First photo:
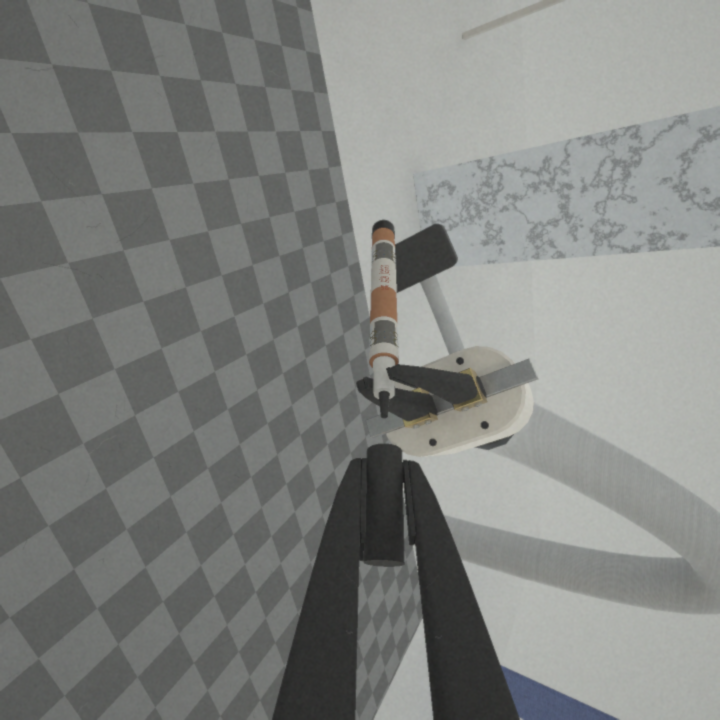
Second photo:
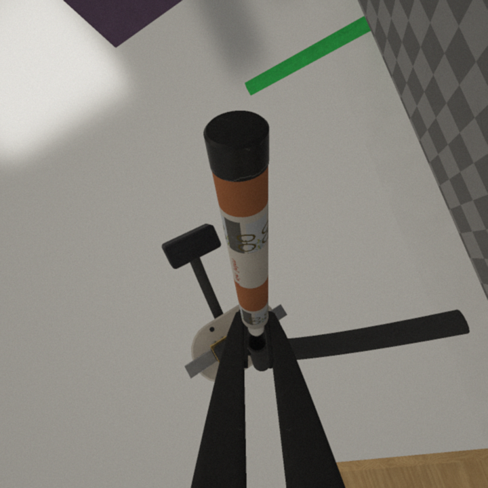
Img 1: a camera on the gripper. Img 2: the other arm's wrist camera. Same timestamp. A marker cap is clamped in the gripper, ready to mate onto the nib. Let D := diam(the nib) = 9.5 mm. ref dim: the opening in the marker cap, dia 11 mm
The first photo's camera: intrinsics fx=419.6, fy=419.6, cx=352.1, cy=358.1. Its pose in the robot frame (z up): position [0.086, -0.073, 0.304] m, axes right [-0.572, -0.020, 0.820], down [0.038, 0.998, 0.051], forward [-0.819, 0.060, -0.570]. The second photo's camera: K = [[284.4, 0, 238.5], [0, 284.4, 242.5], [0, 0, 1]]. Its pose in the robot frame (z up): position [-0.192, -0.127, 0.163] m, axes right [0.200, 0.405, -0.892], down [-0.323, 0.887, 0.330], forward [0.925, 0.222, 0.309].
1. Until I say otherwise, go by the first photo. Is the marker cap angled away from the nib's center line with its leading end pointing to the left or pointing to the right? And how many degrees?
1° right

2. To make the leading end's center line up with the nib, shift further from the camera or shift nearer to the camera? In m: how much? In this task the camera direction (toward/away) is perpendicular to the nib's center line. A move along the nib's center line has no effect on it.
0.0006 m further

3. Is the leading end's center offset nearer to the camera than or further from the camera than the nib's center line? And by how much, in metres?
0.0006 m nearer

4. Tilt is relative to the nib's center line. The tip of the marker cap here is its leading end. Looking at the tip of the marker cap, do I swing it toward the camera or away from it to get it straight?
Away

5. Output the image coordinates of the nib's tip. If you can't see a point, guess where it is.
[384, 416]

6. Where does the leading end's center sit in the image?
[384, 450]

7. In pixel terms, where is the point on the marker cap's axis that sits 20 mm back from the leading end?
[384, 505]

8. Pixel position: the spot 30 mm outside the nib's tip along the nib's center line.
[384, 489]

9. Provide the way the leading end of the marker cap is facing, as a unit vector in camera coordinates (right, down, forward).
[0.05, -0.82, 0.56]

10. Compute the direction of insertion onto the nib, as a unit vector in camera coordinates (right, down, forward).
[0.04, -0.77, 0.64]

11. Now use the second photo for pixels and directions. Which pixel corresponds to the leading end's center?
[257, 341]

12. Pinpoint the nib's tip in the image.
[256, 334]

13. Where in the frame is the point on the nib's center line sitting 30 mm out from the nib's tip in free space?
[258, 349]

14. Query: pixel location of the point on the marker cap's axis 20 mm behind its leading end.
[259, 352]

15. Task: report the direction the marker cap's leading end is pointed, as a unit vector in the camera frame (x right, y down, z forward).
[-0.13, -0.64, -0.76]

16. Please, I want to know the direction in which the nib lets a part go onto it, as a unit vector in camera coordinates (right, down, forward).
[-0.08, -0.58, -0.81]

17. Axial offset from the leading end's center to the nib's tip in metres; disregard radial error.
0.0150 m

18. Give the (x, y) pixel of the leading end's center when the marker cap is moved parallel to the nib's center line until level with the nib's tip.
[256, 333]

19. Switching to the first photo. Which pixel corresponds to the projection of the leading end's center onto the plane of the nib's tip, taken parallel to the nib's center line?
[384, 415]

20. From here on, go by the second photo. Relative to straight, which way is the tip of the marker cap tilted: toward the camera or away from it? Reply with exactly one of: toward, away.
away

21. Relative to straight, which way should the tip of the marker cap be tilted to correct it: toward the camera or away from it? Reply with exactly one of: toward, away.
toward
